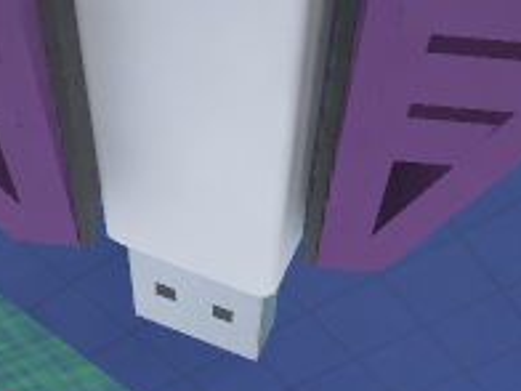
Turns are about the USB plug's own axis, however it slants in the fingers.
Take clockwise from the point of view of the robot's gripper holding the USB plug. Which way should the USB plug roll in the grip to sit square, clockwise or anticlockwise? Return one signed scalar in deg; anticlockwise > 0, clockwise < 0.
18

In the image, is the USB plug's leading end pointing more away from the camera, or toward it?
away

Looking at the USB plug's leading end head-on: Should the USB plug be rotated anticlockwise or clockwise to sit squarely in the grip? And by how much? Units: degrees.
clockwise, 18°

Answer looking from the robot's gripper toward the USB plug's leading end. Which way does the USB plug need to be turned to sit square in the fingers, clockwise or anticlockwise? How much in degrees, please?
anticlockwise, 18°

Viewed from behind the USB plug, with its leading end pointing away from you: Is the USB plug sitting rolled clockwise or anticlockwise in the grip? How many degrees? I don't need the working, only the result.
clockwise, 18°
